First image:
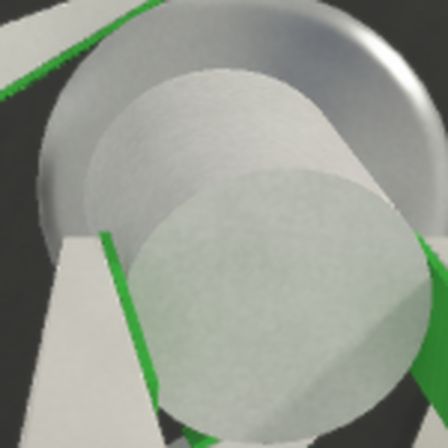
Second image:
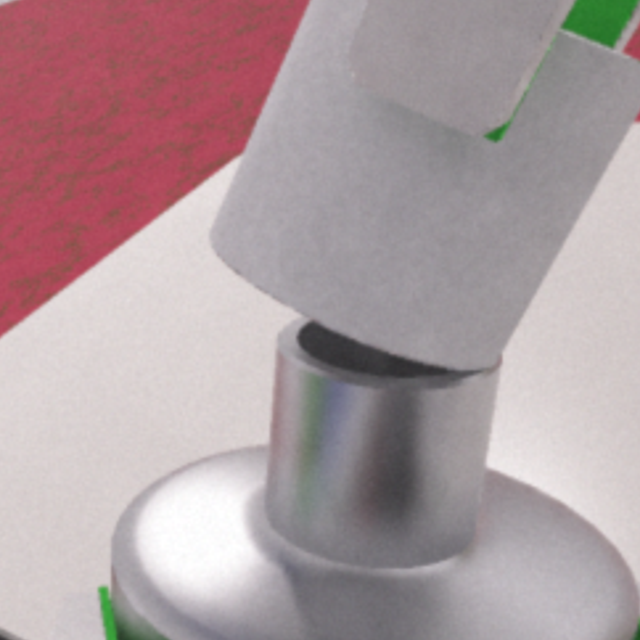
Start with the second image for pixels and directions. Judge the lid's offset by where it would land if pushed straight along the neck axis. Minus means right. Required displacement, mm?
-3.4 mm
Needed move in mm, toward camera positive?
-2.5 mm
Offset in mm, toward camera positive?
2.5 mm
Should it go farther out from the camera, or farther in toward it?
Farther out from the camera, 2.5 mm.
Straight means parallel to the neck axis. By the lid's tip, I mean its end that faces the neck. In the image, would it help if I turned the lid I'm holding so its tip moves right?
Yes
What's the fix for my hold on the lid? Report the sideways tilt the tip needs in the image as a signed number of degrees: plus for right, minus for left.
20°
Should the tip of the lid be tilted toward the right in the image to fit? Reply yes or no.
yes
